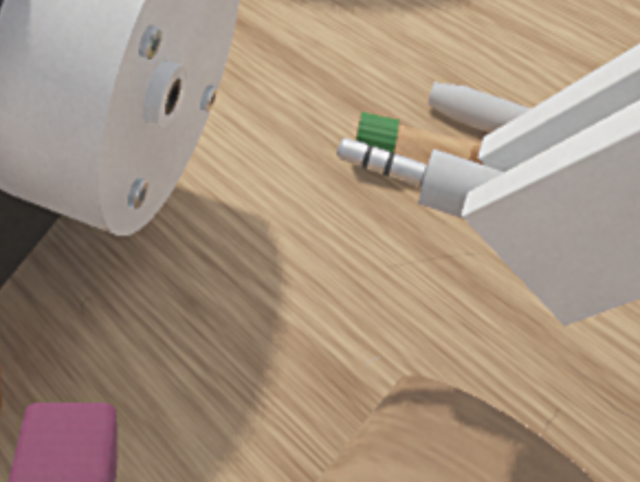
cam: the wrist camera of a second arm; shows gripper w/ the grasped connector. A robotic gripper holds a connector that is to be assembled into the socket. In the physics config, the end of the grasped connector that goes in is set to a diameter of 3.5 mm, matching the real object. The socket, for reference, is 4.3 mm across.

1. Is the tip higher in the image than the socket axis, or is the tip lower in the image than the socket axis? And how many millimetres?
1 mm higher
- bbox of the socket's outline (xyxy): [167, 84, 178, 108]
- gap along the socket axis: 29 mm
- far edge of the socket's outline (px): (176, 97)
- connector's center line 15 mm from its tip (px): (432, 178)
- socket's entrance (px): (173, 96)
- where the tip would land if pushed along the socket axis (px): (172, 92)
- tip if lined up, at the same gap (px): (338, 152)
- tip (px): (339, 147)
